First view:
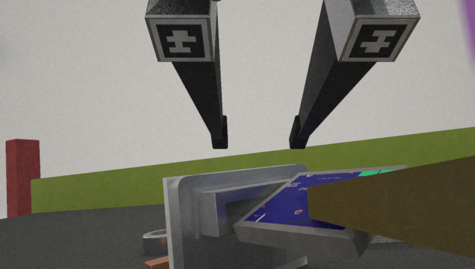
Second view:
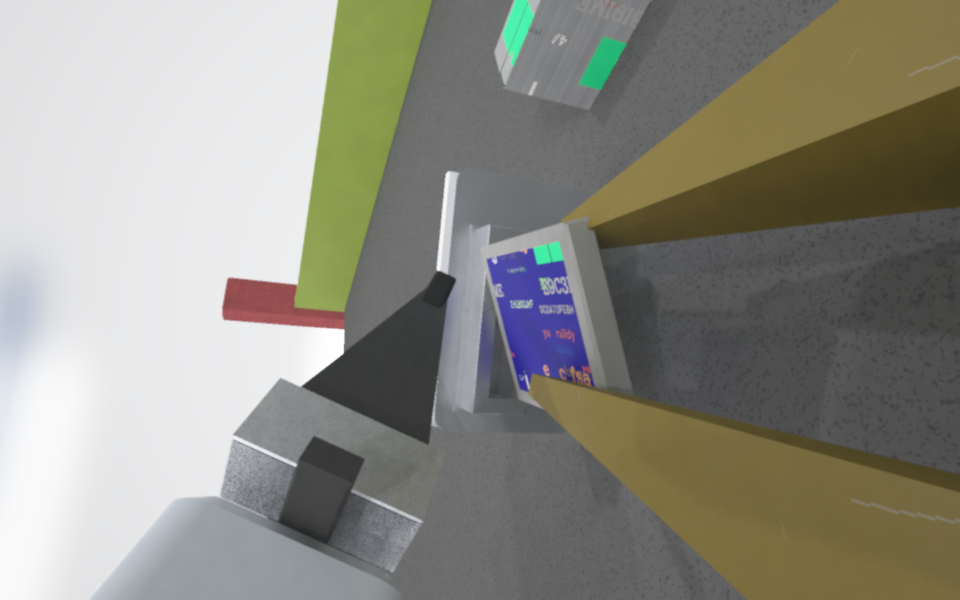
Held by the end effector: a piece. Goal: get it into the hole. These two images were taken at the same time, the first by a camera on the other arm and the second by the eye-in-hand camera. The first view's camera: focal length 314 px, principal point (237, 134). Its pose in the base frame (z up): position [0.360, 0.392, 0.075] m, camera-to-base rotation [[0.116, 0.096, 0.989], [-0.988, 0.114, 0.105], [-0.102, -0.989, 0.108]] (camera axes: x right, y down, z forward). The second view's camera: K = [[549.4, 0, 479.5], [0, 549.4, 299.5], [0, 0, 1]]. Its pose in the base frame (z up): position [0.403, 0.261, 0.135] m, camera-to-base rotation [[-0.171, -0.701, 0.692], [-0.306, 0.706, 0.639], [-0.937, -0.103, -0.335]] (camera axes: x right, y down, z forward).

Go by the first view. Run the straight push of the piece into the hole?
Not yet. Turn the piece 21° clockwise, as seen from its back end. Then slide it straight in.
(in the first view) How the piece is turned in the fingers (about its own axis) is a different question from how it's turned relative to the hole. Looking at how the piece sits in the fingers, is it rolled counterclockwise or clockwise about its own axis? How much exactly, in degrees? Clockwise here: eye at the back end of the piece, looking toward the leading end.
Counterclockwise, 27°
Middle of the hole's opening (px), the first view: (268, 203)
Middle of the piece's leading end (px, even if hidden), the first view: (270, 203)
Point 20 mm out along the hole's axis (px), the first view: (295, 204)
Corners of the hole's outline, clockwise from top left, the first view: (225, 202), (301, 188), (302, 204), (227, 222)
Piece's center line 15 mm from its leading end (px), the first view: (291, 203)
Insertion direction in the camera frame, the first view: [-0.63, 0.15, 0.77]
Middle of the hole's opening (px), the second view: (507, 320)
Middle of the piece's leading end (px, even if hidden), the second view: (508, 321)
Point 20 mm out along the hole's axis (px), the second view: (529, 321)
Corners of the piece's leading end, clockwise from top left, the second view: (481, 250), (498, 245), (535, 389), (519, 395)
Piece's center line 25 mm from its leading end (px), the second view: (537, 322)
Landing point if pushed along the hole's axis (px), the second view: (506, 320)
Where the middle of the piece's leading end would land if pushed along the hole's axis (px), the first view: (267, 203)
